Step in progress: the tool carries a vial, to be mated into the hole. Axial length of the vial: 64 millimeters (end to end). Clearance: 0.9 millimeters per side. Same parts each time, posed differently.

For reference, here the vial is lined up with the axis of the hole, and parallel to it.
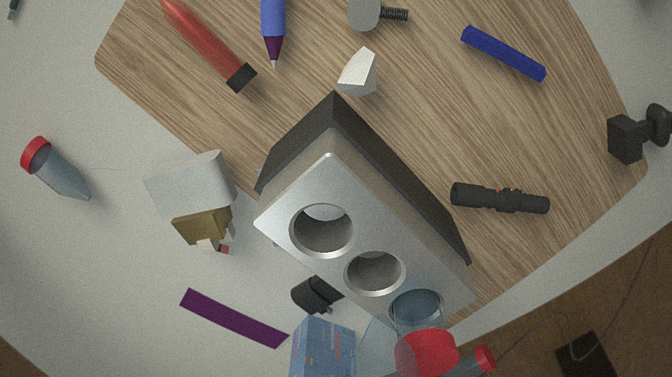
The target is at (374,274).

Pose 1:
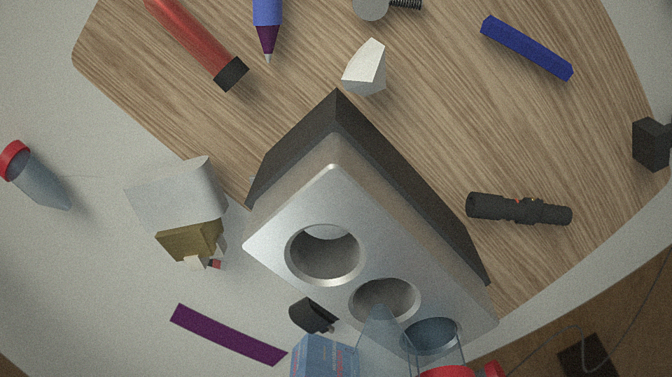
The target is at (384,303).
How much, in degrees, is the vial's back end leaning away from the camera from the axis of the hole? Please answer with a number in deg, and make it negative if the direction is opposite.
10

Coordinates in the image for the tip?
(379,307)

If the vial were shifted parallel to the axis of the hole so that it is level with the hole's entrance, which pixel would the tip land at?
(379,303)

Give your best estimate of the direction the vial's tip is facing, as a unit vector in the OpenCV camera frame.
[-0.01, -0.64, 0.77]

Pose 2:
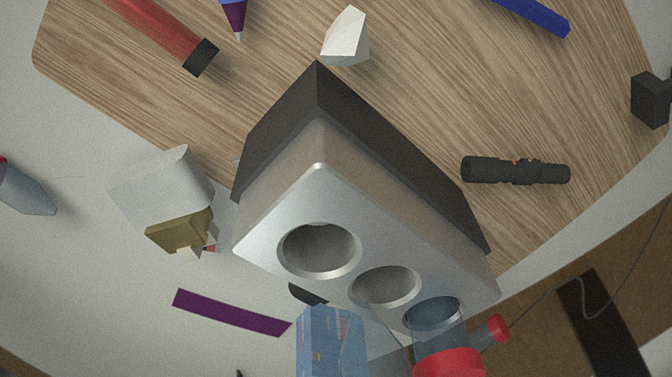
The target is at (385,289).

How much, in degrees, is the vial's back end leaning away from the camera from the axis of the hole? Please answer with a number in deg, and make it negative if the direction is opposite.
5

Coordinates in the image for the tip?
(361,305)

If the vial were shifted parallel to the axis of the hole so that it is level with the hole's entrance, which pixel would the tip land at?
(359,295)

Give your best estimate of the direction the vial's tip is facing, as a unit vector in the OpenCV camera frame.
[-0.14, -0.67, 0.73]

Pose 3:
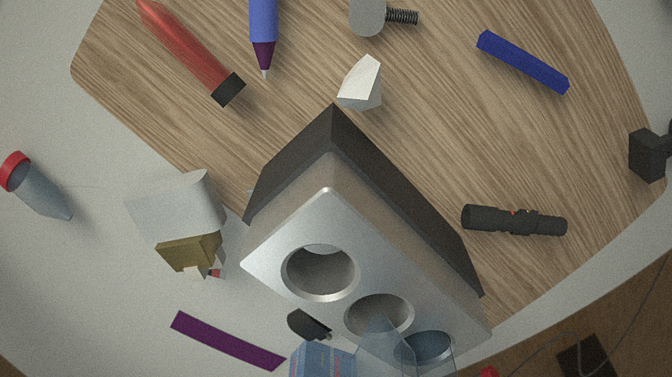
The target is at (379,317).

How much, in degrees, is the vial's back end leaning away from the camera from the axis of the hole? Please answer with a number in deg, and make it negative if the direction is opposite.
0

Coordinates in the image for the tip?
(379,318)

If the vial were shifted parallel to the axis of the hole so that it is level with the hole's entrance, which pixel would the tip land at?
(379,317)

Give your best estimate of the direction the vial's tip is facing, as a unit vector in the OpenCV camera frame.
[0.00, -0.49, 0.87]

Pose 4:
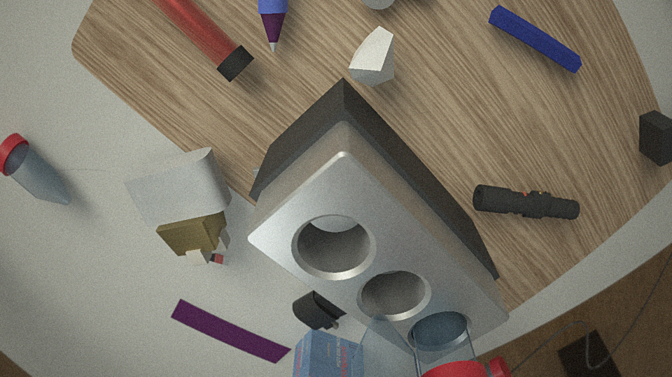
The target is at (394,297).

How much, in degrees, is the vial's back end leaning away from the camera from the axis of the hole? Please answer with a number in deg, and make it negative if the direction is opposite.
-1

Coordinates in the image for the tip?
(379,318)

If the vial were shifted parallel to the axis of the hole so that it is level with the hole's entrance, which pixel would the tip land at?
(379,318)

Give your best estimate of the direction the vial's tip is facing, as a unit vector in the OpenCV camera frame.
[0.00, -0.49, 0.87]
